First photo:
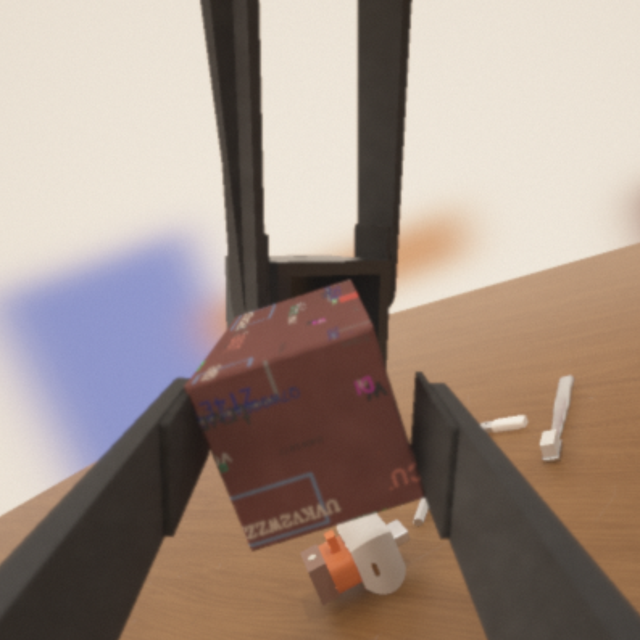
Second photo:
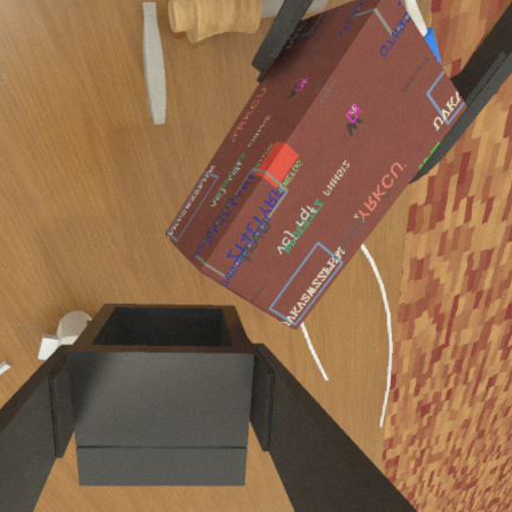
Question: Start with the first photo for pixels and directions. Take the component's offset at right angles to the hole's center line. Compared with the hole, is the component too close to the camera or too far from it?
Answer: Too close
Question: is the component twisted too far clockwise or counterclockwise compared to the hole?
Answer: counterclockwise
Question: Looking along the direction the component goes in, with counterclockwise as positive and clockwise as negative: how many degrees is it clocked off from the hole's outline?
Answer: 20°
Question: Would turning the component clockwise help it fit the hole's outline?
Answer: Yes.
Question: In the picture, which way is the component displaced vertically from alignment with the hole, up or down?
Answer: Down
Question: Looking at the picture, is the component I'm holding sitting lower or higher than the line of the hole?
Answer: lower
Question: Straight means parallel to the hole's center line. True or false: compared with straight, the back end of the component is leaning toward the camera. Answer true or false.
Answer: true
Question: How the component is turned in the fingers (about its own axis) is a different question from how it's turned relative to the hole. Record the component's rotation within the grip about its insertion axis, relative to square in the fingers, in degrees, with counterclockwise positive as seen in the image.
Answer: +20°
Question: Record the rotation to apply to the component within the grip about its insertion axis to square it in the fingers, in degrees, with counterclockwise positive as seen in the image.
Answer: -20°
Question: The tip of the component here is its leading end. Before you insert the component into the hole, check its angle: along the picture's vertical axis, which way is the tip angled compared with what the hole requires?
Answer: Up
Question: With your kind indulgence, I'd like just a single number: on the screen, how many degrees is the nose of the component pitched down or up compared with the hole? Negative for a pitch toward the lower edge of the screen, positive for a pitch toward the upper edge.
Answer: +12°
